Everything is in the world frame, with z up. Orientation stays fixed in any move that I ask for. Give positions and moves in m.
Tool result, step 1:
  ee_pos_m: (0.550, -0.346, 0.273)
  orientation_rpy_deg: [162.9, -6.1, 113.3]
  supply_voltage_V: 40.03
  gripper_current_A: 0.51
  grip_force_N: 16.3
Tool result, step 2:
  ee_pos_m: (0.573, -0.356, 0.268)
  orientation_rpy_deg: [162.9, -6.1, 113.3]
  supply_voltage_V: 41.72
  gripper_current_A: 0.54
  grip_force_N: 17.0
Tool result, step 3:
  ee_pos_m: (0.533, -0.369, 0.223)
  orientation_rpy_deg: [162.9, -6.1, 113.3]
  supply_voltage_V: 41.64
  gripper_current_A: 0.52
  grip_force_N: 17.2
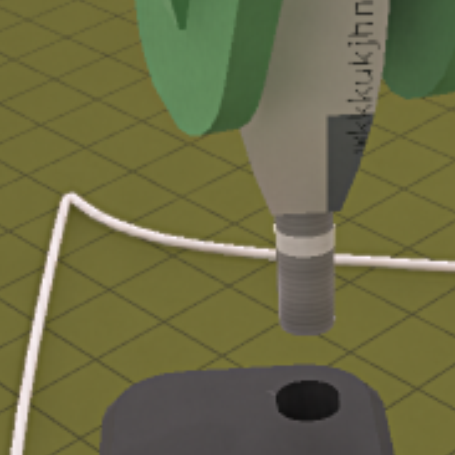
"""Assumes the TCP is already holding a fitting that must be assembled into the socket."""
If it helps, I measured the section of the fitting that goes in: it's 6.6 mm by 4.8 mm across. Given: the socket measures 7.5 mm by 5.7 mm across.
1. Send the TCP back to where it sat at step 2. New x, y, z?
(0.573, -0.356, 0.268)
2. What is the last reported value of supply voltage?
41.64 V
